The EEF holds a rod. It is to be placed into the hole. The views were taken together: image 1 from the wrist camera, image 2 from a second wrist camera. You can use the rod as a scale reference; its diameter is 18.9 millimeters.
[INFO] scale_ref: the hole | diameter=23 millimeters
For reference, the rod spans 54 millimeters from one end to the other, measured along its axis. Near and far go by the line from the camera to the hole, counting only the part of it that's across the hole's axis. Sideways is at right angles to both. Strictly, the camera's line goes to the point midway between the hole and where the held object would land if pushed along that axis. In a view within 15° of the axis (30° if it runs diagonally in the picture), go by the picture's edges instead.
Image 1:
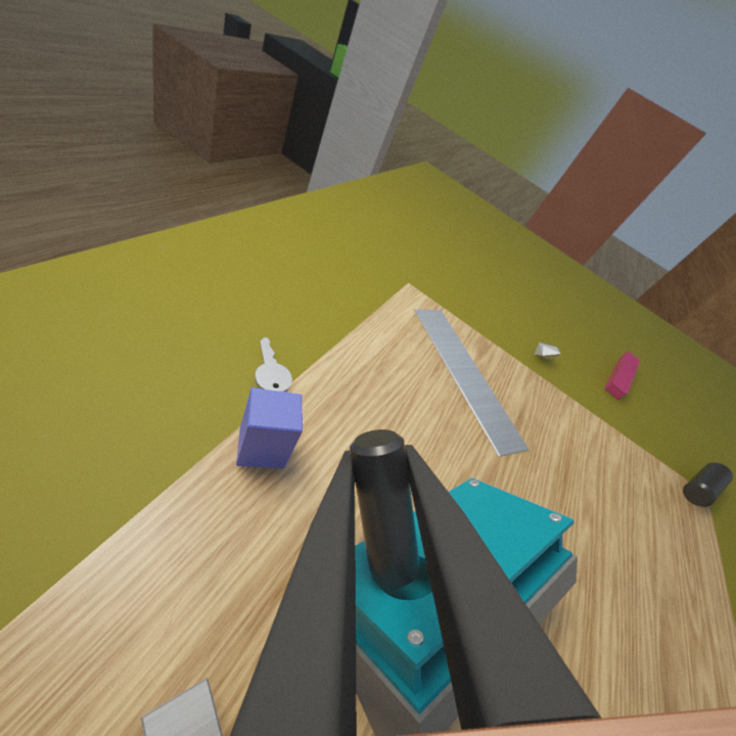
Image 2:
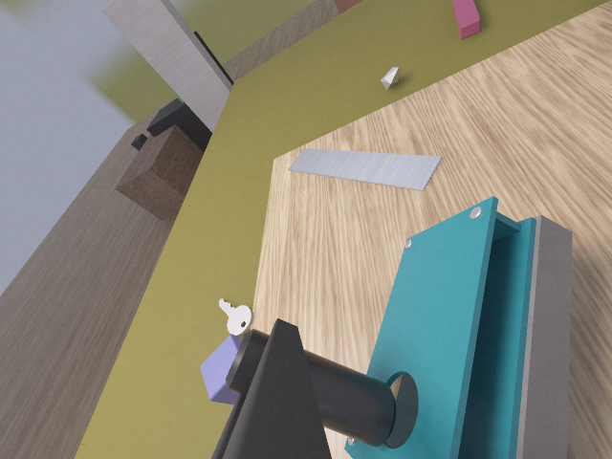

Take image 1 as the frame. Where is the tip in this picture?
[395, 572]
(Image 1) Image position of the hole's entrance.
[407, 575]
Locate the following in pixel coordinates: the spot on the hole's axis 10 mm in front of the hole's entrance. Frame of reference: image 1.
[405, 552]
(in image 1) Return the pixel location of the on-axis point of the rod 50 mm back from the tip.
[377, 447]
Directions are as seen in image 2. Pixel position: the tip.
[384, 415]
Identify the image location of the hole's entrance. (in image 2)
[396, 407]
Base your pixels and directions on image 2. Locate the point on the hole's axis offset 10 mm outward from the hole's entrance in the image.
[369, 394]
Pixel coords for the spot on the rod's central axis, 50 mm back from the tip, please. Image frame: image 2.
[246, 359]
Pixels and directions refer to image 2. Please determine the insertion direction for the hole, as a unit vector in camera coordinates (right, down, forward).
[0.89, 0.46, 0.07]
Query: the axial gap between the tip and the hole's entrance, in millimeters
2.1 mm
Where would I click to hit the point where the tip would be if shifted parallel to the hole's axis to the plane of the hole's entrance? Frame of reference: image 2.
[389, 417]
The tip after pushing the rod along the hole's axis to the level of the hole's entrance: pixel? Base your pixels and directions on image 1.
[395, 577]
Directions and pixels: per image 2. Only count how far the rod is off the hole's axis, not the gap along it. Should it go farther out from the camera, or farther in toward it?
Farther in toward the camera, 2.4 mm.
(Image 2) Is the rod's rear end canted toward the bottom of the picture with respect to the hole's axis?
Yes
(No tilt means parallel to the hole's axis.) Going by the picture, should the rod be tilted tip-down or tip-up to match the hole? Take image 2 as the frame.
tip-down
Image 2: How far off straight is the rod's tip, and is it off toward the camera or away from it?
2.4°, toward the camera
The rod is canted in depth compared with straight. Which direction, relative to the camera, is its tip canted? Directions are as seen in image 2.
Toward the camera
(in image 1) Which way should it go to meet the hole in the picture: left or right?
Right
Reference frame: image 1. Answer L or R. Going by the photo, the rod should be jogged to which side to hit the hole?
R
